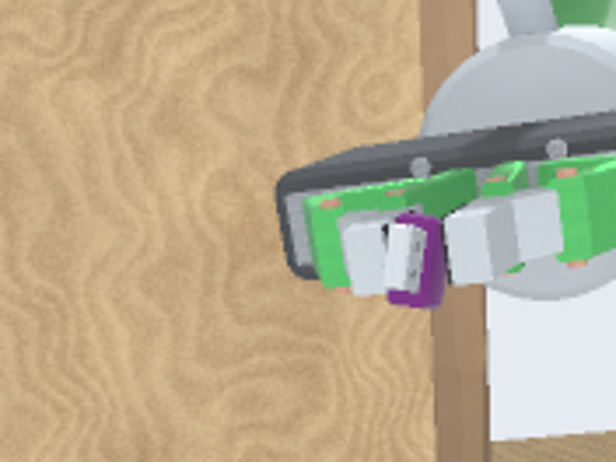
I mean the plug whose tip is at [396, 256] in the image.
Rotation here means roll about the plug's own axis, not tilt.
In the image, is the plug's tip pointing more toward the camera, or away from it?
toward
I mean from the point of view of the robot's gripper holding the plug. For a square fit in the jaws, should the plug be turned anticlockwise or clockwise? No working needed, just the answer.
clockwise
